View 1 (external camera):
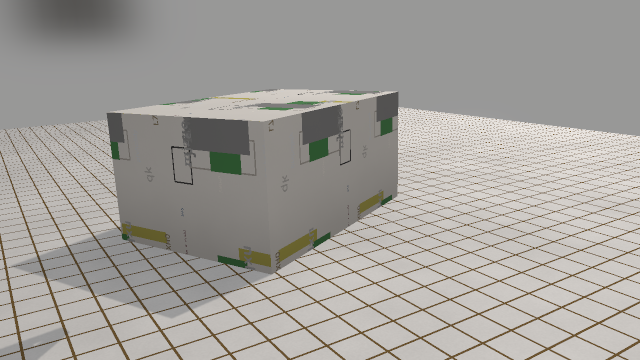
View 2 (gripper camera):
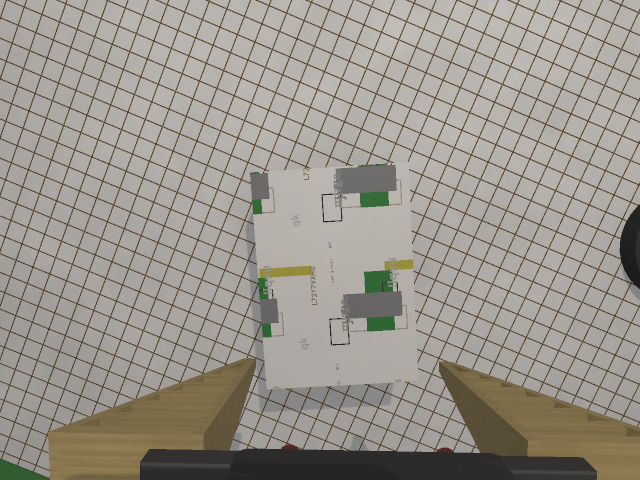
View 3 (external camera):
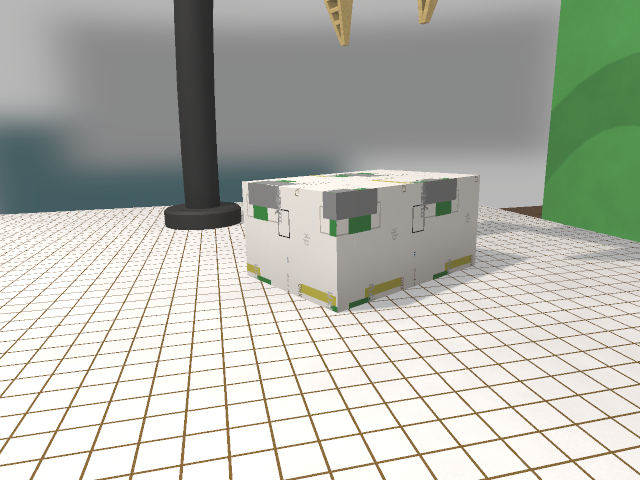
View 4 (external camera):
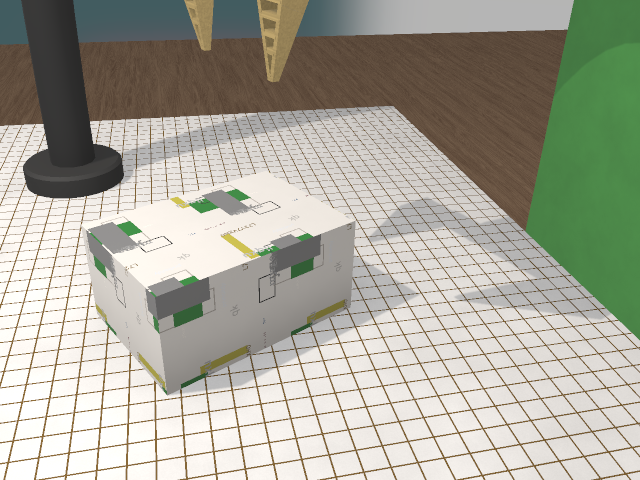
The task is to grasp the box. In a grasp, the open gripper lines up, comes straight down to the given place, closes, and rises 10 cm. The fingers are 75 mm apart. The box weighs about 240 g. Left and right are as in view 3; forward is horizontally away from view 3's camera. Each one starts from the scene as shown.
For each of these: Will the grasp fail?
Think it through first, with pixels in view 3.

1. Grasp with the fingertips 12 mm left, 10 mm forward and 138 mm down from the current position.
Open fingertips: (333, 220) and (395, 235)
Their height above the table: 28 mm
Way in: a finger hits the box at (399, 178).
Answer: Yes.

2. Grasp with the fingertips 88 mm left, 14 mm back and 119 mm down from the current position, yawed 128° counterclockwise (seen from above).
Open fingertips: (236, 219) and (280, 202)
Their height above the table: 48 mm
Way in: clear.
The fingers overlap it by 21 mm from their tips.
They meet a corner or a slope.
That's too steep for friction to hold.
Answer: Yes.
